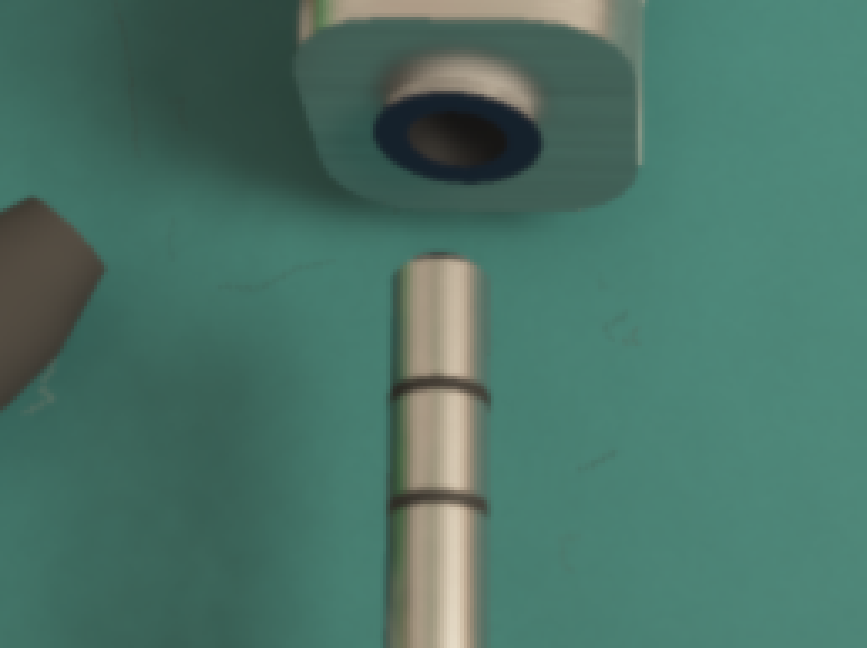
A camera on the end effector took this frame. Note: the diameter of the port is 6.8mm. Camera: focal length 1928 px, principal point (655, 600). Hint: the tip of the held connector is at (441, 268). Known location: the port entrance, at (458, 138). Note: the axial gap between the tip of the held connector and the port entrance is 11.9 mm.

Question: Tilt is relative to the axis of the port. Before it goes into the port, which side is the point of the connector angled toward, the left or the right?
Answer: It's angled toward the left.

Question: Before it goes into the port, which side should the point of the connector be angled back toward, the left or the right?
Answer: It should be angled back toward the right.

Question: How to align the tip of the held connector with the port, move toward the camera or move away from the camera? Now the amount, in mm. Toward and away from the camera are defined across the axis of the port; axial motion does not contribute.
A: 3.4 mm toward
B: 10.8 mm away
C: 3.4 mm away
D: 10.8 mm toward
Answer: C

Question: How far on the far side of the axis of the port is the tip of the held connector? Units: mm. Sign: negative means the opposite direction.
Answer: -3.4

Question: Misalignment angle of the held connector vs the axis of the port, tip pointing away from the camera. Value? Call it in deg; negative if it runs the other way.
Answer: -1
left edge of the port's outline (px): (408, 134)
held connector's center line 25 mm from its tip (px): (436, 637)
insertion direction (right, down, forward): [0.02, -0.95, 0.32]
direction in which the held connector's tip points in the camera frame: [-0.02, -0.95, 0.31]
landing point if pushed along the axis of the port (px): (451, 110)
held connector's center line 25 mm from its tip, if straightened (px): (416, 635)
